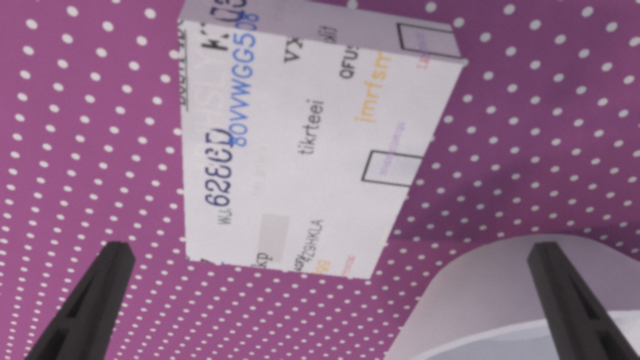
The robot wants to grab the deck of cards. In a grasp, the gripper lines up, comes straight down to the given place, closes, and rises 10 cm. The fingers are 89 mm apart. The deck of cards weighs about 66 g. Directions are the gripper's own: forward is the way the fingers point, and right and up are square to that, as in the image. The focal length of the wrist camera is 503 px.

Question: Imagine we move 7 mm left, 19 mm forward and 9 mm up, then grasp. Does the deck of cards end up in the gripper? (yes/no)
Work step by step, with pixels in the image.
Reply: Open fingertips: [113, 163] and [488, 162]
Their height above the table: 22 mm
Way in: clear.
Between the pads: nothing. They close 6 mm short of it.
Answer: no

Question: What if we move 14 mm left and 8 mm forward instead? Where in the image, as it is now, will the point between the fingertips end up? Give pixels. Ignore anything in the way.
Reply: [271, 223]
